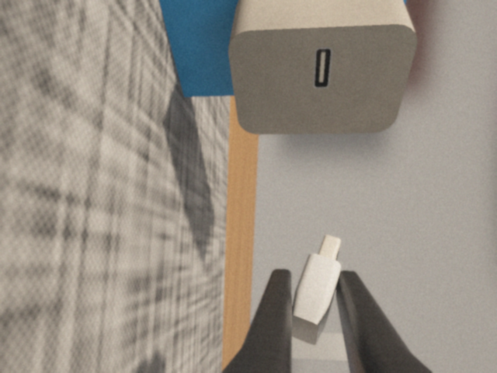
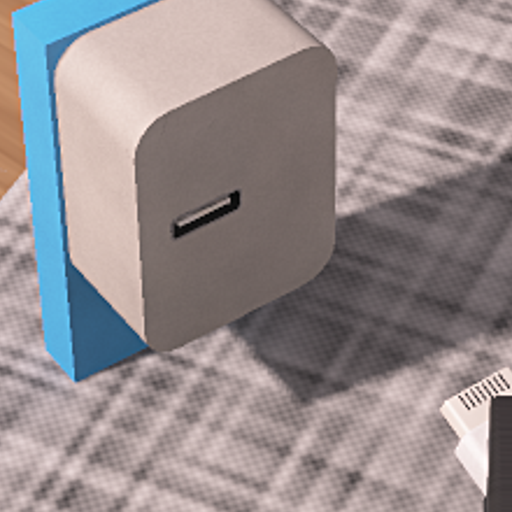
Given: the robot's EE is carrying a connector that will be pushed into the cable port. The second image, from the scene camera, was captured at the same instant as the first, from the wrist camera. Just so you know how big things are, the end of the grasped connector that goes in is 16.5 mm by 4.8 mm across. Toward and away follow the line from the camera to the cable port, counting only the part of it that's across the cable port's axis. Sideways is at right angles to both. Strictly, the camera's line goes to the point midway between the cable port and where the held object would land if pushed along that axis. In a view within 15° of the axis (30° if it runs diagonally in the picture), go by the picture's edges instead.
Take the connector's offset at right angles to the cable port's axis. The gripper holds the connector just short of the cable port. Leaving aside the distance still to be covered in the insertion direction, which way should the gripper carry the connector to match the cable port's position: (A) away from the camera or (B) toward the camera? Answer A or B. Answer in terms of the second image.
B
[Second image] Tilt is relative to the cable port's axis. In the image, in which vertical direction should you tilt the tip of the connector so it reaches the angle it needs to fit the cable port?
Down
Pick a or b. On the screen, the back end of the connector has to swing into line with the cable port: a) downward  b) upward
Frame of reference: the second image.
b
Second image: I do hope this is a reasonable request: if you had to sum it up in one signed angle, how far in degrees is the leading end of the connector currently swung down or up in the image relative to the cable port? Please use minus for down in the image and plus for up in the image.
+10°
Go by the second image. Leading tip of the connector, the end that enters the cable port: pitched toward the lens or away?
Toward the lens
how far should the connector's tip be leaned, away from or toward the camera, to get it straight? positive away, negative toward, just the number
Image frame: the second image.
+17°
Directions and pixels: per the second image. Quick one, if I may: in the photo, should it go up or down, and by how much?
Down, 13 mm
